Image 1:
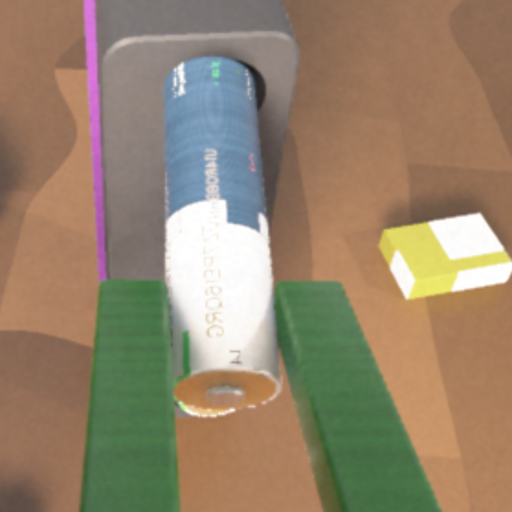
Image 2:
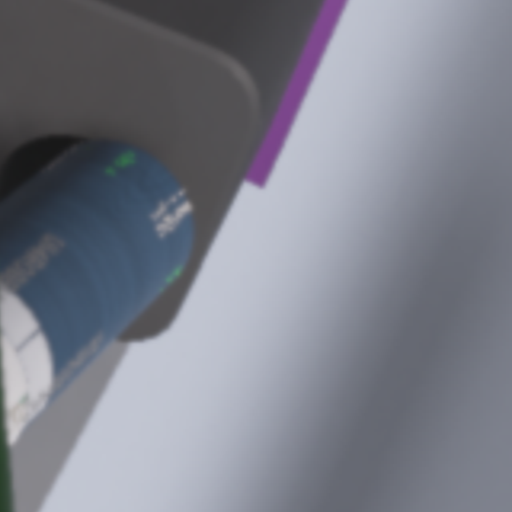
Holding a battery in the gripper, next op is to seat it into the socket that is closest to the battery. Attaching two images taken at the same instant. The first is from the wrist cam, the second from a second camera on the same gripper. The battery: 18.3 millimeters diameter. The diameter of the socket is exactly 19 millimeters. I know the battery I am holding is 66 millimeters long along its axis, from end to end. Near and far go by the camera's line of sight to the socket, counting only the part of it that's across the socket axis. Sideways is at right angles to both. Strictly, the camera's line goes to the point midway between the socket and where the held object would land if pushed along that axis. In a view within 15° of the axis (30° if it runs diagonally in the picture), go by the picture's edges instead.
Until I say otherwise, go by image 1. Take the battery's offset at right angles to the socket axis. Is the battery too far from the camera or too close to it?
Too close to the camera, by 6 mm.
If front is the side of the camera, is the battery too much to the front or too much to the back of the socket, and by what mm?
Too much to the front, 6 mm.
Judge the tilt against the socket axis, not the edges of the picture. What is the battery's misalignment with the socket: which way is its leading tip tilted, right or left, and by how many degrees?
Right, 7.0 degrees
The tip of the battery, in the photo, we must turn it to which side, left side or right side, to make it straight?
left
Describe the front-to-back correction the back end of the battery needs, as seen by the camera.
Leaning toward the camera
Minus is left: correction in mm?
2 mm
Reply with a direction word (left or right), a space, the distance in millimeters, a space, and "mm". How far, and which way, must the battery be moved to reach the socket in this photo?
right 2 mm
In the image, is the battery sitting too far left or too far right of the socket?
Left
